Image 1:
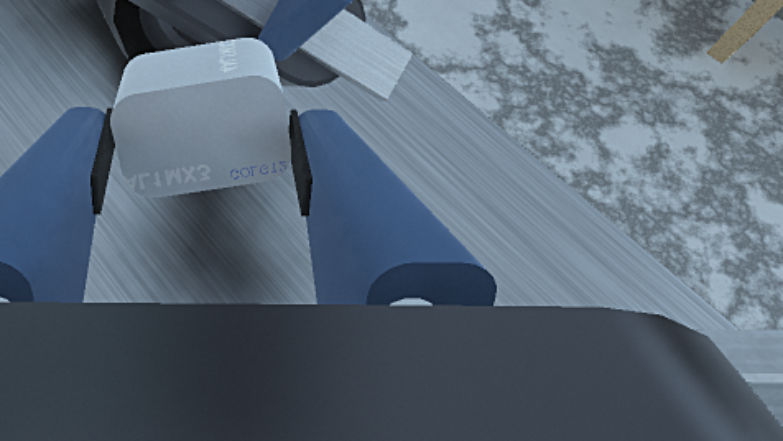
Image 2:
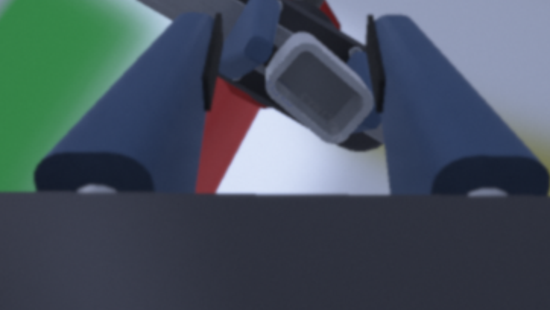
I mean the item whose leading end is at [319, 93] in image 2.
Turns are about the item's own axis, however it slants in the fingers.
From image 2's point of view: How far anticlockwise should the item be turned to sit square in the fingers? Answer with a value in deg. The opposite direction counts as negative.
10
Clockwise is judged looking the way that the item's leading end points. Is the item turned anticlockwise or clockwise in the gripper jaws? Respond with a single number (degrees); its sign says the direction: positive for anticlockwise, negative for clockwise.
10
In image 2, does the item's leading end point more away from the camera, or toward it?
Toward
